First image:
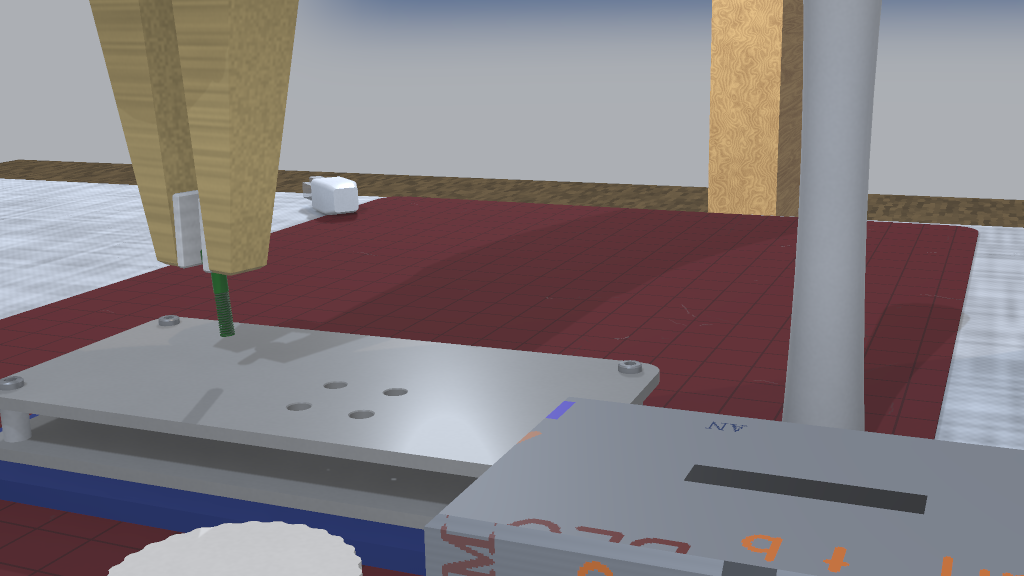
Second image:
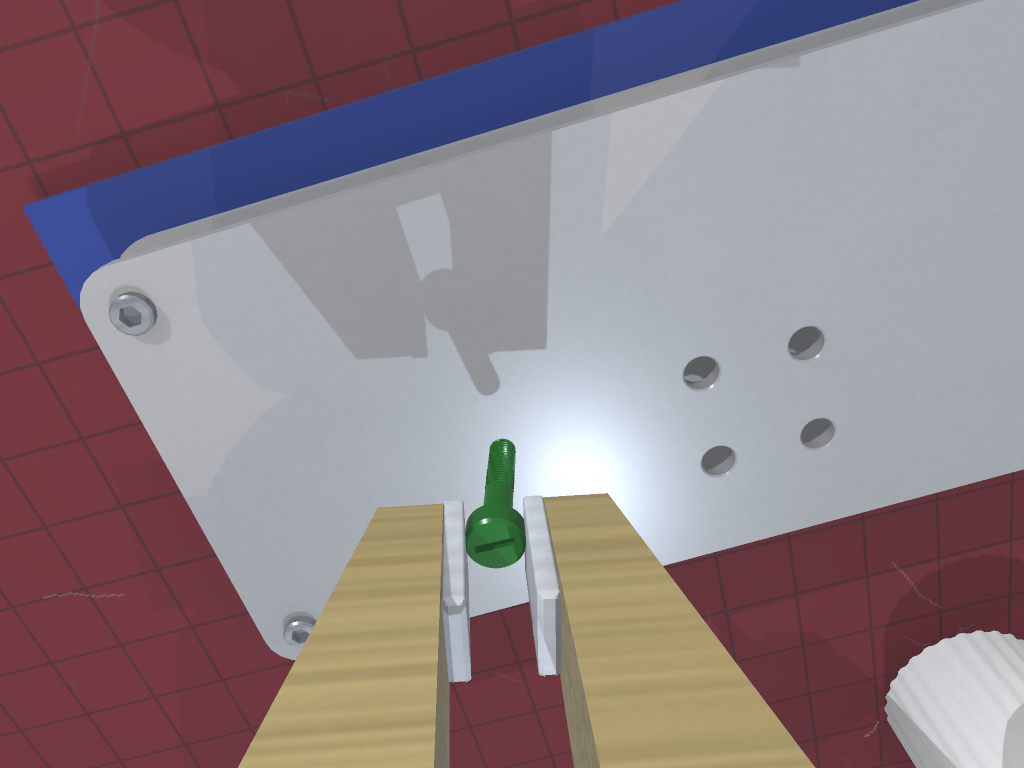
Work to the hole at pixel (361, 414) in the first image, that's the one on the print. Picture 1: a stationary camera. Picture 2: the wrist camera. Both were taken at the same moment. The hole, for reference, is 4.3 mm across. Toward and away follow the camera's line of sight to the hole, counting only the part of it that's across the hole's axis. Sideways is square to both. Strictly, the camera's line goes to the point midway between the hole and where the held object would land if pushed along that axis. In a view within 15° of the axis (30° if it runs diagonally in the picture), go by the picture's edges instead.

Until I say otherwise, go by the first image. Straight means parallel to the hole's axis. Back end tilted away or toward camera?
away

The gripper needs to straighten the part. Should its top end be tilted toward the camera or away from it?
toward

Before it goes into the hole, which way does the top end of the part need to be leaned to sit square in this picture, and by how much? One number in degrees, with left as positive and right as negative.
-4°

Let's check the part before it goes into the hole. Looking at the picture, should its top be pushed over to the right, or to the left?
Right

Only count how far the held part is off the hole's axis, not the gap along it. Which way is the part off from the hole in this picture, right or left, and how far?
Left, 23.2 mm

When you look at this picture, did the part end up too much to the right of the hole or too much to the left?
left

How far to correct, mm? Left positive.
-23.2 mm

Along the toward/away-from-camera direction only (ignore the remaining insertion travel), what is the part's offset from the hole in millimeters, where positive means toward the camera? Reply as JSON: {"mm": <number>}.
{"mm": -32.4}
